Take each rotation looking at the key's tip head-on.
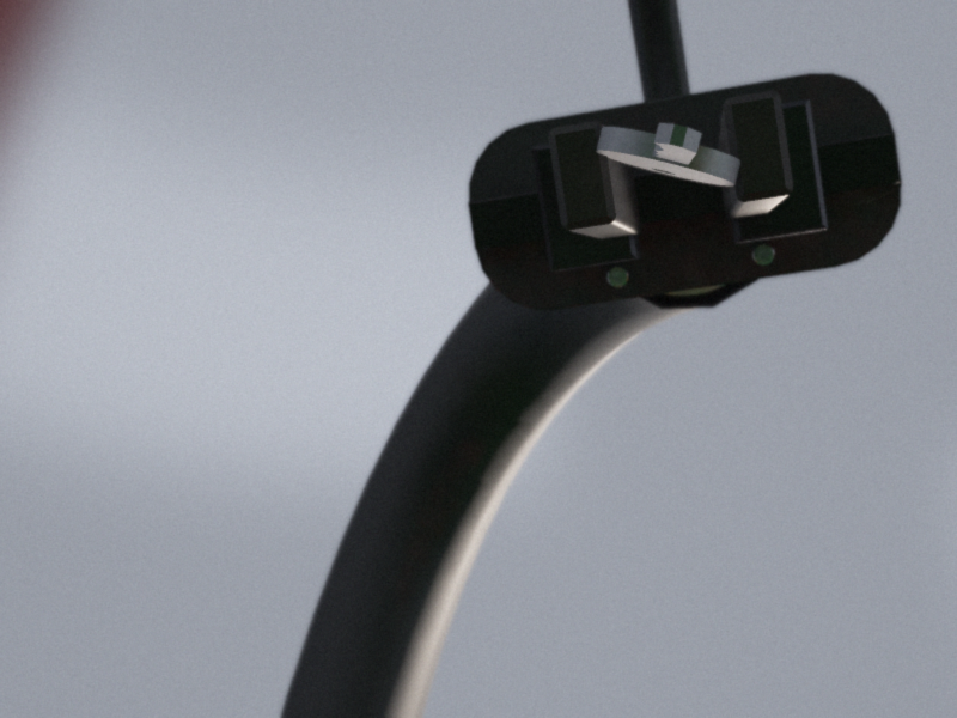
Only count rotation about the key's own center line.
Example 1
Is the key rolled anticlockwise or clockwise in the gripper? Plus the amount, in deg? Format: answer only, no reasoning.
23 degrees clockwise
